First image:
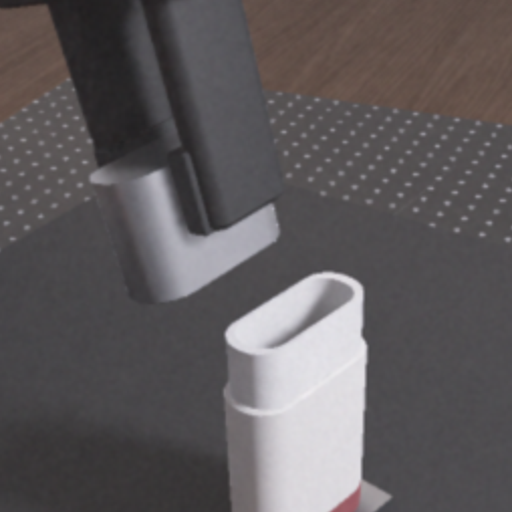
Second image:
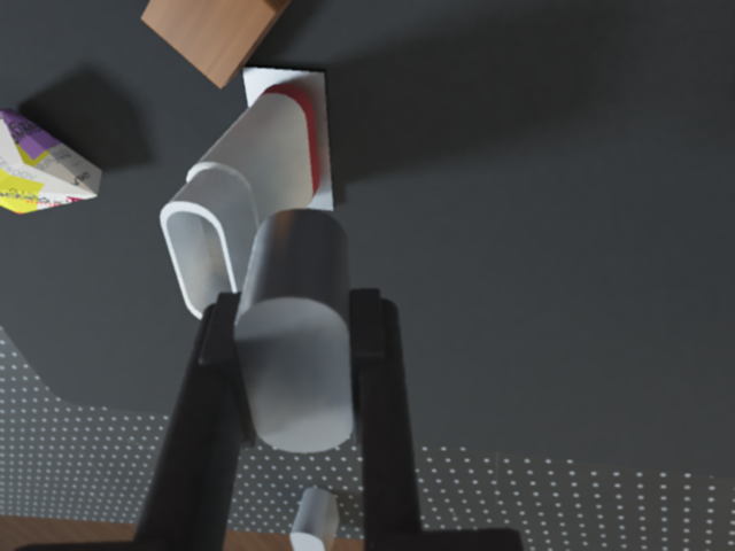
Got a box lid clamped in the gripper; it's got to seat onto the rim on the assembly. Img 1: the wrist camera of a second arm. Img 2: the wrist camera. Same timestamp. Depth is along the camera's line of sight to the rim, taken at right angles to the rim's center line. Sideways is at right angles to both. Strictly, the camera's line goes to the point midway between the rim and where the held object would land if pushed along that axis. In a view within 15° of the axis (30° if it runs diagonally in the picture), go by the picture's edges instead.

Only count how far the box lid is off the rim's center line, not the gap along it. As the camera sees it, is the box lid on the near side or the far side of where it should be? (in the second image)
the near side

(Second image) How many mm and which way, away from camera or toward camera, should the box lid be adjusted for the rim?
14.7 mm away from the camera.

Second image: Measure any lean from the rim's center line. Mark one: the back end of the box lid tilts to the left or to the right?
right

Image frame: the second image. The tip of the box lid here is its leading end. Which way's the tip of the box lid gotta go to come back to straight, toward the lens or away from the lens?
Toward

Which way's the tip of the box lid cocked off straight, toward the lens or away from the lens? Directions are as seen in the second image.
Away

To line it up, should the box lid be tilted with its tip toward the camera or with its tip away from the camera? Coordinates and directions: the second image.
Tilt it 9.1° with its tip toward the camera.

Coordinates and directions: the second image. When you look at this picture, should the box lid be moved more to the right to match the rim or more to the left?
left
